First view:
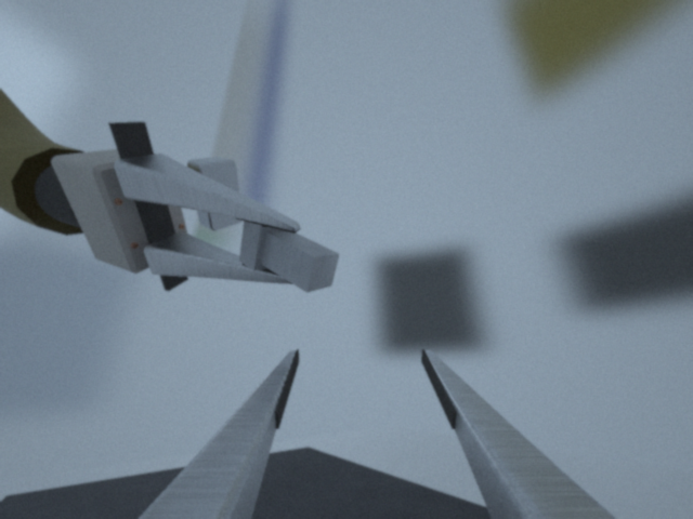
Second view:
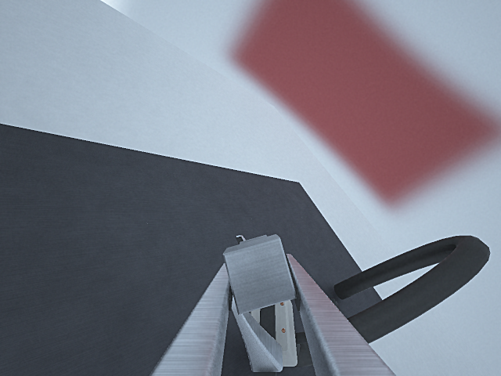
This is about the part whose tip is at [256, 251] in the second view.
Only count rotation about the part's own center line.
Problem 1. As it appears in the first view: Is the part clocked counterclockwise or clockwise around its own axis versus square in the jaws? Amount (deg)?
Clockwise, 15°

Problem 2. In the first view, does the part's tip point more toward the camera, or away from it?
Toward
